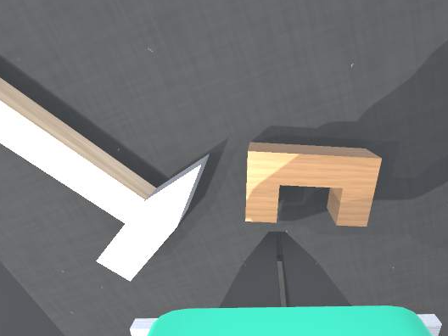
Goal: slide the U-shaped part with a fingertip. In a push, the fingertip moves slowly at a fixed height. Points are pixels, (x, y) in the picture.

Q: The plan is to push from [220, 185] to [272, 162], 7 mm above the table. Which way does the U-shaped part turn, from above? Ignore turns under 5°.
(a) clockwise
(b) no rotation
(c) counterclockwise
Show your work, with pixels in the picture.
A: In the picture, it goes mostly right.
The center of mass is at [307, 178].
The push's line passes above the center of mass.
Pushing right, above the center of mass, turns it clockwise.
Answer: a
